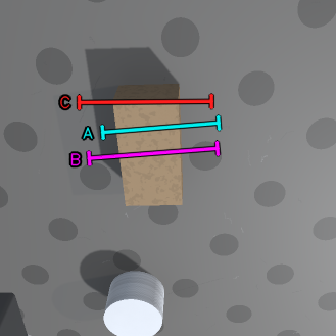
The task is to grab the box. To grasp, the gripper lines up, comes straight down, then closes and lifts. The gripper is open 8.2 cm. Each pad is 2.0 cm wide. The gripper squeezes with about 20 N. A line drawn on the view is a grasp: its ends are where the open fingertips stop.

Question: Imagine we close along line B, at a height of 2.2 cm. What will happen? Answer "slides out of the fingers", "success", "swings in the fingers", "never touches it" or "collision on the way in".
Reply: success
